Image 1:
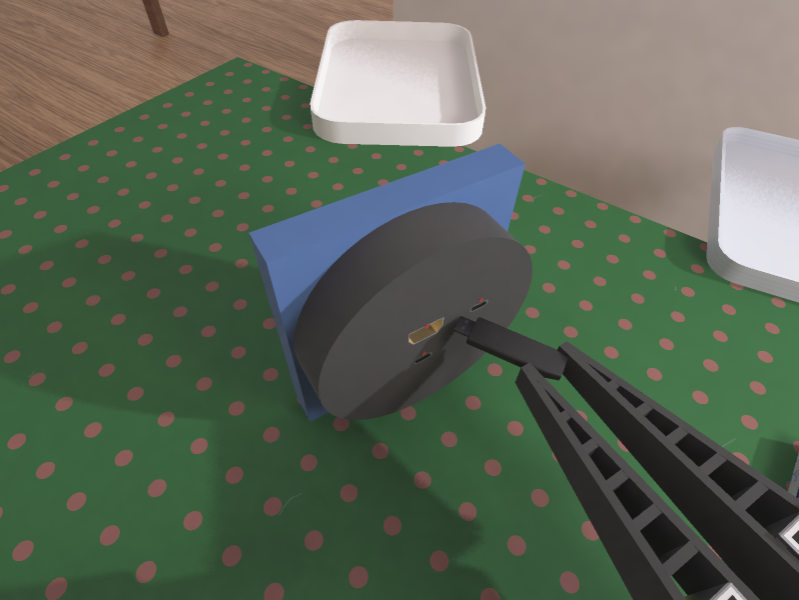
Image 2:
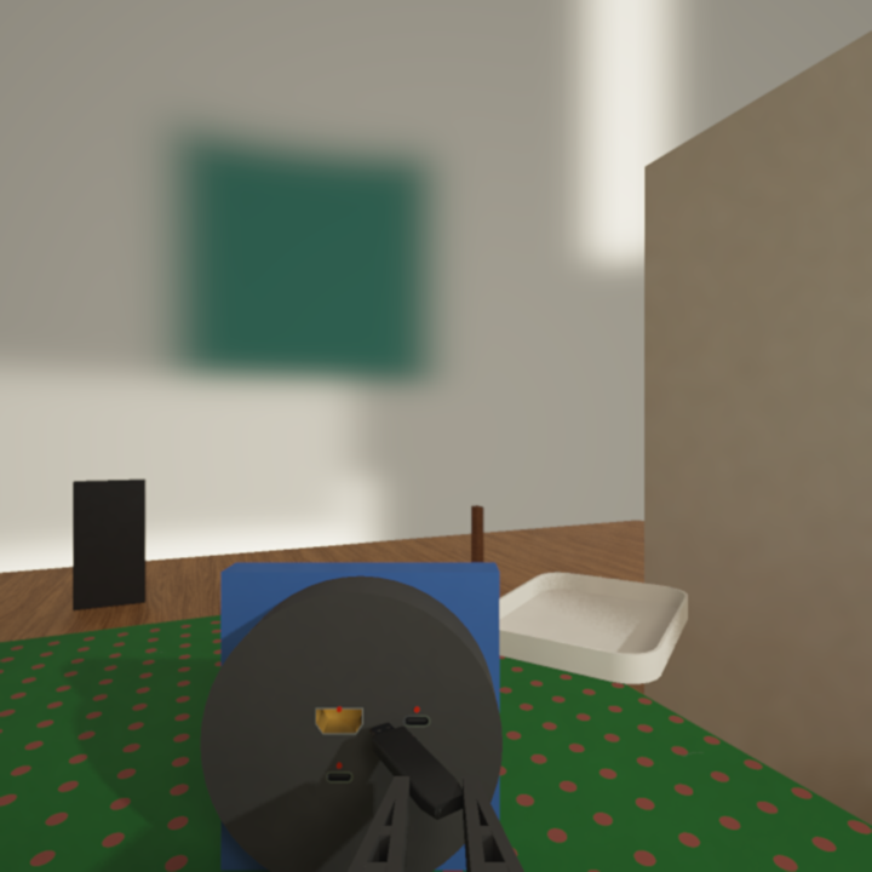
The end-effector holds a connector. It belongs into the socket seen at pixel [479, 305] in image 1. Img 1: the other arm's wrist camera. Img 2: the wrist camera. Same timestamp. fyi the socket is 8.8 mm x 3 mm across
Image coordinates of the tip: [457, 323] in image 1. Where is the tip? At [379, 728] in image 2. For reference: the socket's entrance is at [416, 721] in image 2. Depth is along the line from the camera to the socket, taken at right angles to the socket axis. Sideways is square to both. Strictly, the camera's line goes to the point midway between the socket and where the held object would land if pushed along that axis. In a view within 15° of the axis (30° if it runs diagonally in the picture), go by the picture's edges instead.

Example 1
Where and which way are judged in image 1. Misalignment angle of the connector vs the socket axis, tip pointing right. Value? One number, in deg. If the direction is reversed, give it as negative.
-26.0

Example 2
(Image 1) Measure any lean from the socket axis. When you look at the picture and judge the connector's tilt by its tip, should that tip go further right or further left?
The tip should go further right.

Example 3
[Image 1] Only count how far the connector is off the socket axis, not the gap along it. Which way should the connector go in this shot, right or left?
It should go right.

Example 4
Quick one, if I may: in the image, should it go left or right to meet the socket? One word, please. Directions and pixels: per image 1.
right

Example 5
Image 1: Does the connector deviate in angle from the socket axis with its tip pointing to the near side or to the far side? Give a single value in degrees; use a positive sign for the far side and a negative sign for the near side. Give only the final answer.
-17.7
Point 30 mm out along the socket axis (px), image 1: [523, 355]
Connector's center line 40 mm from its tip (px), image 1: [546, 362]
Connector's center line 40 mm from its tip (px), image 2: [437, 792]
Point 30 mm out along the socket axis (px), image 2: [413, 772]
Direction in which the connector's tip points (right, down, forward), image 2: [-0.52, -0.02, 0.86]
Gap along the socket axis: 2.2 mm
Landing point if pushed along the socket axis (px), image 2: [380, 724]
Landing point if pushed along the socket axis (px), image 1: [454, 319]

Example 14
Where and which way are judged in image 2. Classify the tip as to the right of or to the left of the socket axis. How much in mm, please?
Left, 12.9 mm

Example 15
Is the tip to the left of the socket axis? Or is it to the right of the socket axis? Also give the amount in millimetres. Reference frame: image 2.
Left, 12.9 mm
